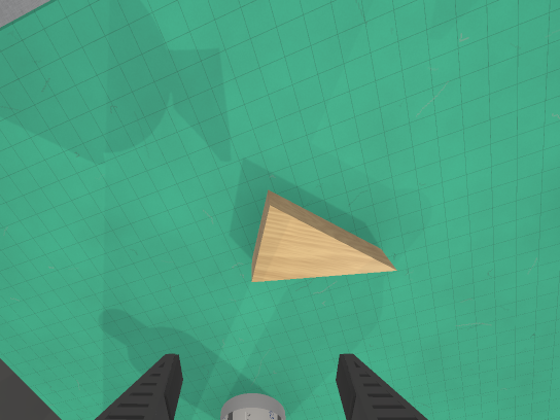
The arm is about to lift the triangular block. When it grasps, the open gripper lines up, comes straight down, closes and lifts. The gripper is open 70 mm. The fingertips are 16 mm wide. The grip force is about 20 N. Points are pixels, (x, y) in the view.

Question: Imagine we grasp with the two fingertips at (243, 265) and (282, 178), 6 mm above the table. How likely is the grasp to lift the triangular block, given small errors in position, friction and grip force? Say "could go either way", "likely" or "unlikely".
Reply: could go either way
